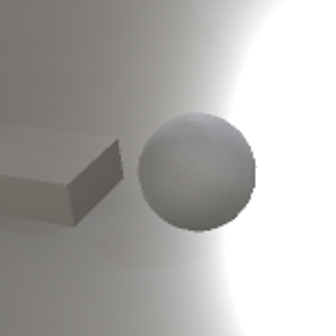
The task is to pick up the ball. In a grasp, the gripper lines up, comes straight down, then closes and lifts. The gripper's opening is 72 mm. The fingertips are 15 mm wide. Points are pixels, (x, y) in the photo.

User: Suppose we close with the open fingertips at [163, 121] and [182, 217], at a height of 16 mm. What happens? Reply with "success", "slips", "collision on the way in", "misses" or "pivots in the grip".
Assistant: success
